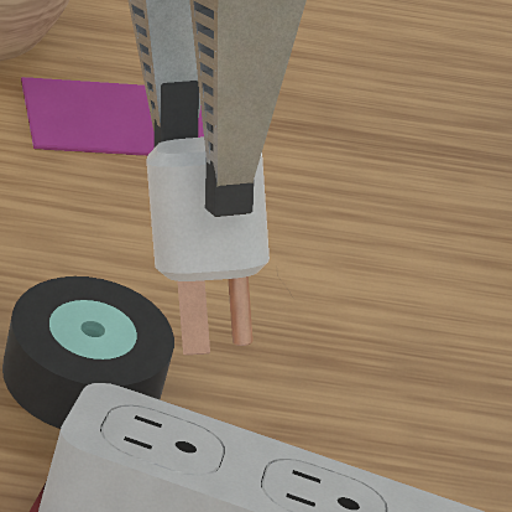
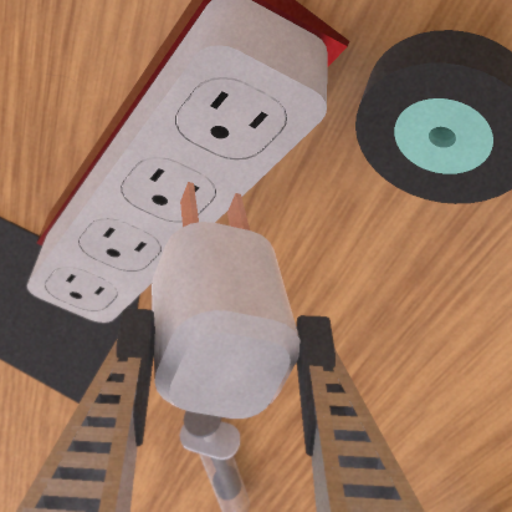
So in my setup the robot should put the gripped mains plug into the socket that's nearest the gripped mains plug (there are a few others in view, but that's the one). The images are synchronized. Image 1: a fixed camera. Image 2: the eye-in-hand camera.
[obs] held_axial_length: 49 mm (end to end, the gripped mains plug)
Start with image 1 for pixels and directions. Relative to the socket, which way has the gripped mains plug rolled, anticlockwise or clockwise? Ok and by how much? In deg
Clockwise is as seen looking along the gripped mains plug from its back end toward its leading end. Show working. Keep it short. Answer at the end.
Across its leading end, its midline runs from (183, 347) to (252, 343)
Matched to the socket, that would run from (183, 345) to (252, 344)
So it's rolled about 10° anticlockwise
=> anticlockwise, 10°
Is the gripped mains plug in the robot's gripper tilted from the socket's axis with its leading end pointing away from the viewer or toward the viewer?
toward
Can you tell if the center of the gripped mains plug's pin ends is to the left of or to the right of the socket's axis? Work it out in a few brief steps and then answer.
Leading end at (218, 345), socket at (163, 439)
Gap along the axis ≈ 28.6 mm
Pushed straight in, it lands at (186, 447)
Its miss has a component of 25.0 px to the right
Scale that way ≈ 4.14 px/mm
Offset = 25.0 / 4.14 = 6.0 mm
=> right
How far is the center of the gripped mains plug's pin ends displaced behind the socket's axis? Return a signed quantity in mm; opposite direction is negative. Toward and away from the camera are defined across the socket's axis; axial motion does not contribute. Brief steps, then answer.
Image 1: leading end at (218, 345), socket at (163, 439)
Image 2: leading end at (204, 212), socket at (229, 120)
Let g be the gap along the axis, d the offset away from image 1's camera, and s the offset to the right in image 1
s ≈ 6.0 mm
In image 1 it looks 25.2 mm out along the axis: 0.89 g + 0.45 d = 25.2
In image 2 it looks -2.6 mm across the axis (right is positive): 0.94 d - 0.35 s = -2.6
Solving: g = 28.6 mm, d = -0.5 mm
=> -0.5
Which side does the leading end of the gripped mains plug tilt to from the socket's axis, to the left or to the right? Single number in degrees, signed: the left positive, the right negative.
-20
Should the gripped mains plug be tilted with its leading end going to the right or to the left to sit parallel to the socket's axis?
left
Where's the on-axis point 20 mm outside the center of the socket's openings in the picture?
(184, 368)
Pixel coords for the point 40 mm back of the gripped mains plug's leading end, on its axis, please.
(205, 181)
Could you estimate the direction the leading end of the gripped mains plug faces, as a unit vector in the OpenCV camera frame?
[0.11, 0.98, 0.19]
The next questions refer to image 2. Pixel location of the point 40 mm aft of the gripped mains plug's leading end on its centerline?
(223, 339)
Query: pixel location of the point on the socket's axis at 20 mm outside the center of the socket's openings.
(220, 175)
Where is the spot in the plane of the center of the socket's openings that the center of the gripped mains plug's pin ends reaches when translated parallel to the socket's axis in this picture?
(218, 132)
